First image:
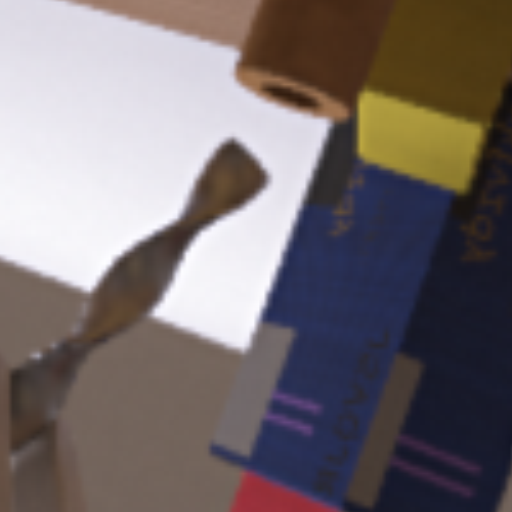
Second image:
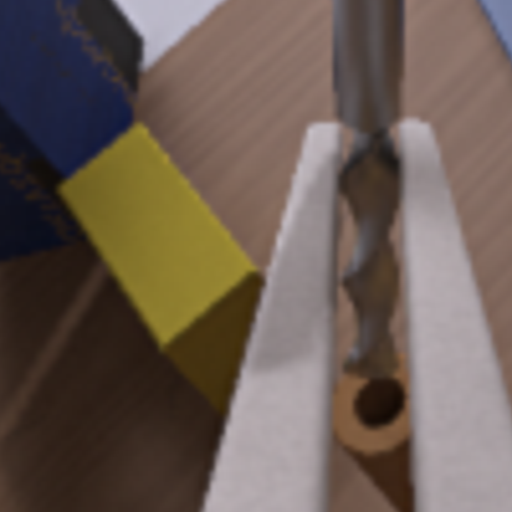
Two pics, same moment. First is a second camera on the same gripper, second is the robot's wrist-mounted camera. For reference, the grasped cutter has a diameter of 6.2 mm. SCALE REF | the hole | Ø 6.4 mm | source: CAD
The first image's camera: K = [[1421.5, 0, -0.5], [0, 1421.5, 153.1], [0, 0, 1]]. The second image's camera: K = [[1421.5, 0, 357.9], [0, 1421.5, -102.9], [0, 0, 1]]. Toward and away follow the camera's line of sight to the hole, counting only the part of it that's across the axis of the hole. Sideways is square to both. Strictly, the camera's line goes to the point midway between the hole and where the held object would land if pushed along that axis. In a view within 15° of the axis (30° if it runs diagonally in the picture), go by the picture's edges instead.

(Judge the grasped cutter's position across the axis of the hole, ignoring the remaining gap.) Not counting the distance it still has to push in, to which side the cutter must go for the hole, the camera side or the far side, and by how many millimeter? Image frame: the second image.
To the far side, 1 mm.

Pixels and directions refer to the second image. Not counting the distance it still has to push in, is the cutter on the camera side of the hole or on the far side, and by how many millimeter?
On the camera side, 1 mm.

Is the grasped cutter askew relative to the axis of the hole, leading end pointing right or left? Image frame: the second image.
left

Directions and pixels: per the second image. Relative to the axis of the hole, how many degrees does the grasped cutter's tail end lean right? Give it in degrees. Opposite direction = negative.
20
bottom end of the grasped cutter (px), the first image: (250, 158)
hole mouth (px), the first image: (291, 96)
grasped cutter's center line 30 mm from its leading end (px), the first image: (43, 383)
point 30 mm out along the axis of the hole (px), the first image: (184, 379)
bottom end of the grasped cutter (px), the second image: (370, 367)
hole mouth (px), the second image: (379, 401)
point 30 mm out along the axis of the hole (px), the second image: (267, 258)
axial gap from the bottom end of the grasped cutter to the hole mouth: 8 mm
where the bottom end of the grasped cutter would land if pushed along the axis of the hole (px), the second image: (395, 400)
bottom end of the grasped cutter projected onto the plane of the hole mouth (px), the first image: (277, 88)

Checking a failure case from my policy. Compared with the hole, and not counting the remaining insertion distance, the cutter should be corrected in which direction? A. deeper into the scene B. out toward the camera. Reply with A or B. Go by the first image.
A

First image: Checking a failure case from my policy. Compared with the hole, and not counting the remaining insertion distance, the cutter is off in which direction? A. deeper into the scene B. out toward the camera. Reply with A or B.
B
